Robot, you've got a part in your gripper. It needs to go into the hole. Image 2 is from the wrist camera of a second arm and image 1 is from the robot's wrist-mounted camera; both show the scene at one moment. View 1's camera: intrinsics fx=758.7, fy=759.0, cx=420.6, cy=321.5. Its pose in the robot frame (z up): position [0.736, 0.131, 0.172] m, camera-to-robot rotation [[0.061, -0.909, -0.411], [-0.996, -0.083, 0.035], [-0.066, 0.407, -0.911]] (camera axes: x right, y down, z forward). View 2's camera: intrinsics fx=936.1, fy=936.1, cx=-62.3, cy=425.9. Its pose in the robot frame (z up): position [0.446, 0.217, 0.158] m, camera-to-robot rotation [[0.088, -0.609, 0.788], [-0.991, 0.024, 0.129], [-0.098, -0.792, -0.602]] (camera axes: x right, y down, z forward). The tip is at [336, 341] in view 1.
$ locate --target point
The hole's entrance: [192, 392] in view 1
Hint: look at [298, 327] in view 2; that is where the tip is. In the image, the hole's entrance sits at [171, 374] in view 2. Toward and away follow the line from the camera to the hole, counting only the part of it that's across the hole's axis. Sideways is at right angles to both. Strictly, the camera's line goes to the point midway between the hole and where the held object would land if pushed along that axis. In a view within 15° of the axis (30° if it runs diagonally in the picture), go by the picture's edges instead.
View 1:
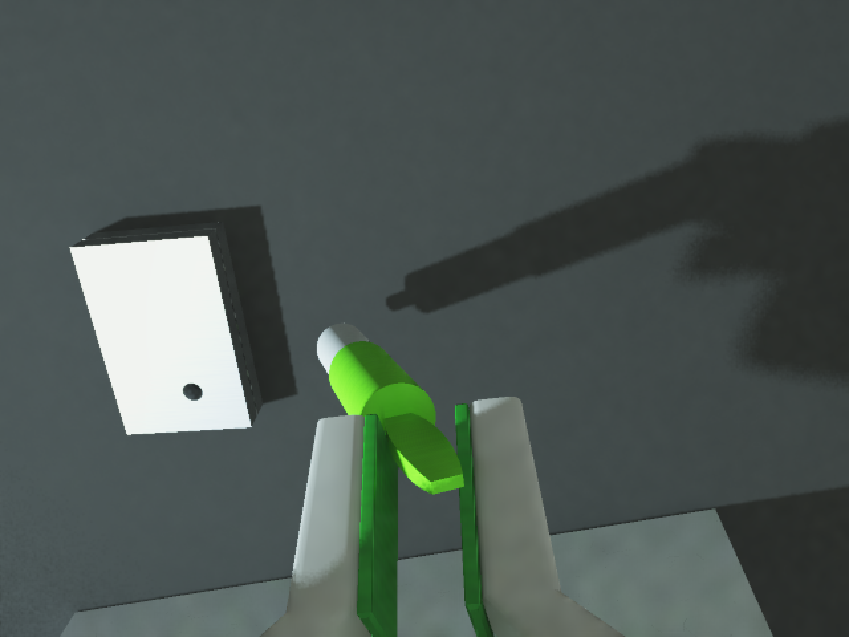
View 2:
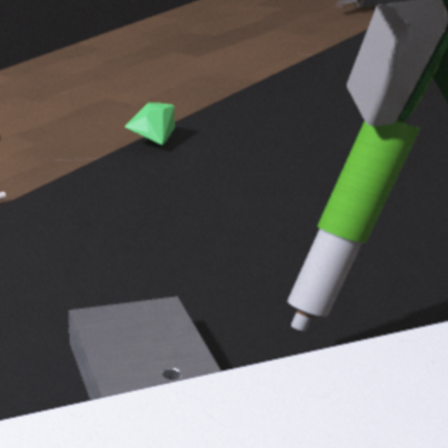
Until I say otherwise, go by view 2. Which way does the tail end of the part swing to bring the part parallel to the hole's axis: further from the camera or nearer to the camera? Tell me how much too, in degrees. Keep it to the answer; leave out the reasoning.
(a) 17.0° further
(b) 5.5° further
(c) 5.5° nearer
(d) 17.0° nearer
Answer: d
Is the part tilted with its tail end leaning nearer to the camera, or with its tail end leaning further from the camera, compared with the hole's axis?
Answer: Further
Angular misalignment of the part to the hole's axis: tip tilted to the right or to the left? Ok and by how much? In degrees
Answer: 16.1° left
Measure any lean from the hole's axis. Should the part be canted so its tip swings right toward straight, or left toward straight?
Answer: Right
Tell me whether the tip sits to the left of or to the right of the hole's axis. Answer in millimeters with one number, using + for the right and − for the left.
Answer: +29.5
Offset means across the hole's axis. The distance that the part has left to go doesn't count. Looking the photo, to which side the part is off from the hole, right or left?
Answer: Right
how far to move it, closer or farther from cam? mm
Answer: closer, 23.9 mm
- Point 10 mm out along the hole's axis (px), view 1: [177, 414]
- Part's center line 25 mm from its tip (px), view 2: [340, 236]
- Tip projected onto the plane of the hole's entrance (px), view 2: [297, 333]
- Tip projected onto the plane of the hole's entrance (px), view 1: [337, 338]
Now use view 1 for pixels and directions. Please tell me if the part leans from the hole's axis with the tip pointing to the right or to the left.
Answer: Left
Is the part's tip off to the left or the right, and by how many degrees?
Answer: The left, 11.5°
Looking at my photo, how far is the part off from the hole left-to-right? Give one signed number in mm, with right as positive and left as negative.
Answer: +22.8 mm
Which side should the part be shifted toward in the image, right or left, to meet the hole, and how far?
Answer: Left, 22.8 mm
